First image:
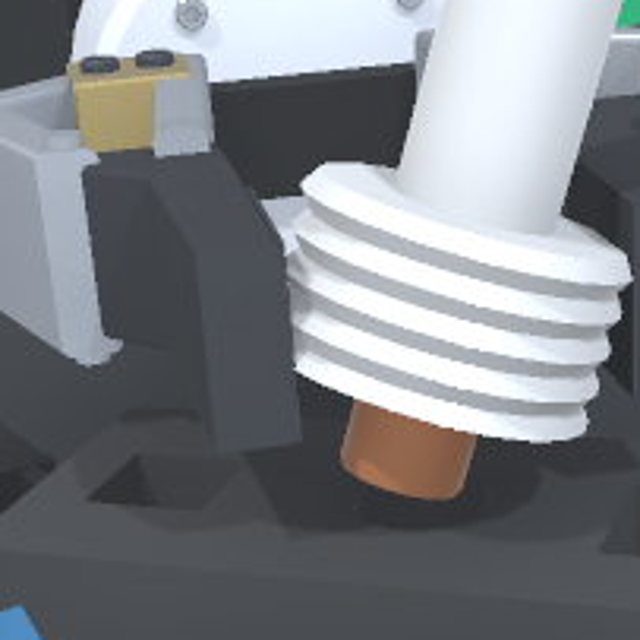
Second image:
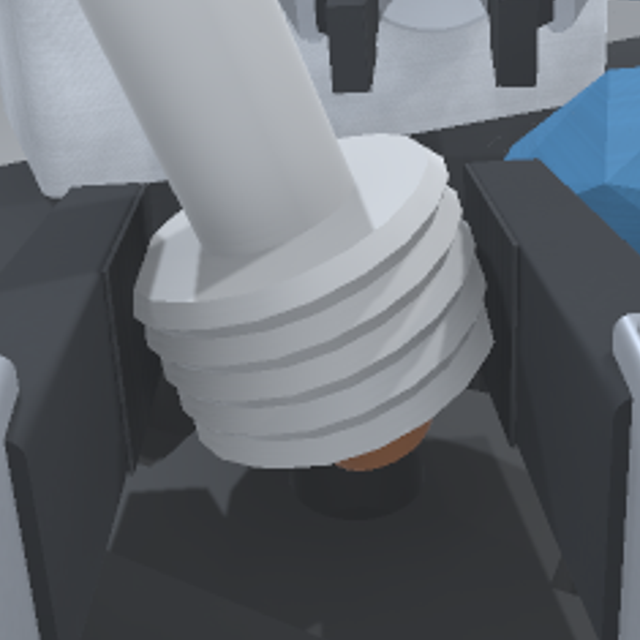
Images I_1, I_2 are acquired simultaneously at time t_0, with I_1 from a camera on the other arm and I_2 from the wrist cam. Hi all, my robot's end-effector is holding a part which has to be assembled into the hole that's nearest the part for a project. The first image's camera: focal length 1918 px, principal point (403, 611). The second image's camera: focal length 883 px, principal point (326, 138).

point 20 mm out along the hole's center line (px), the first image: (413, 343)
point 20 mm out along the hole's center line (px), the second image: (350, 329)
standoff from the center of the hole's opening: 4.7 mm
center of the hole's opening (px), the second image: (357, 472)
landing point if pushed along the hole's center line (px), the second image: (379, 459)
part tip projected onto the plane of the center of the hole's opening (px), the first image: (402, 512)
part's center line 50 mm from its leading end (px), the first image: (517, 53)

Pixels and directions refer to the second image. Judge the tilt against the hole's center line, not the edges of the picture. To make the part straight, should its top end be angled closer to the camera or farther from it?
It should be angled farther from the camera.
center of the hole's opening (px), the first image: (422, 501)
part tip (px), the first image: (399, 475)

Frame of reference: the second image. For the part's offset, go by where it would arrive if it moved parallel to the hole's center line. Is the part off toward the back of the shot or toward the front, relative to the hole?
Toward the back

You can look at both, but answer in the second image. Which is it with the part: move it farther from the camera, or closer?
Move it closer to the camera, 2.4 mm.

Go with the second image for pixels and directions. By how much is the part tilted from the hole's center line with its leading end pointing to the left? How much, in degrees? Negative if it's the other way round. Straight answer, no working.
-19

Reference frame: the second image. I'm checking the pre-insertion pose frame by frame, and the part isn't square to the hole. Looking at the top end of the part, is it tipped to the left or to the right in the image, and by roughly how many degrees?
To the left, about 19°
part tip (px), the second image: (378, 427)
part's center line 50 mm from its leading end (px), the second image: (212, 71)
